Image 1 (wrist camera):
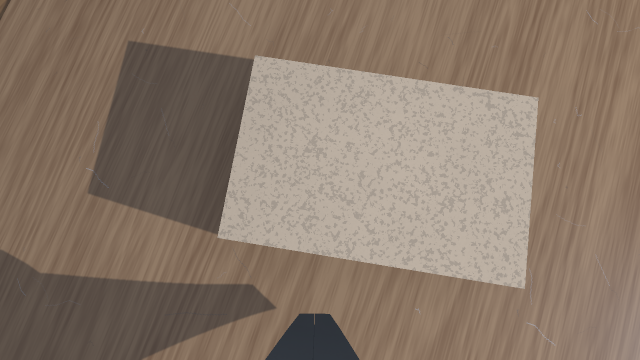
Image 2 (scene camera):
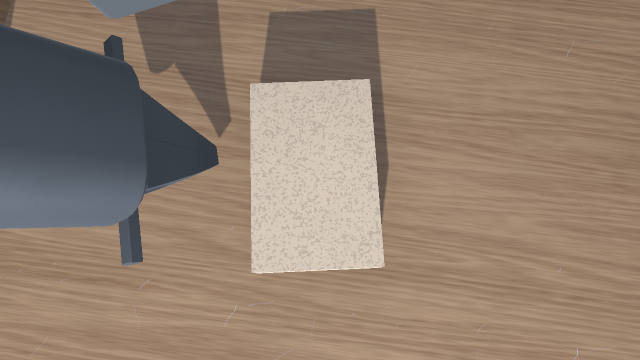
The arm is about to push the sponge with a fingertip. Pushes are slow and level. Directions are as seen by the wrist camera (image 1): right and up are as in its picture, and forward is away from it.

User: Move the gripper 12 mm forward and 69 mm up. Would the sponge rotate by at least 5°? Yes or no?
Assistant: Yes

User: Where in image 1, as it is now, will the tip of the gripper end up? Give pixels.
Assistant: [314, 138]

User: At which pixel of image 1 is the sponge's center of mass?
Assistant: [377, 173]
